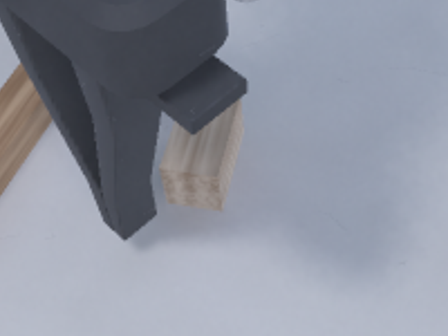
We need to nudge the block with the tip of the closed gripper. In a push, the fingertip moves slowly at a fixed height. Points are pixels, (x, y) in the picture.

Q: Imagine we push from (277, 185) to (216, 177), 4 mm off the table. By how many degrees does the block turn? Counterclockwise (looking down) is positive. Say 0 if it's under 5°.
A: -33
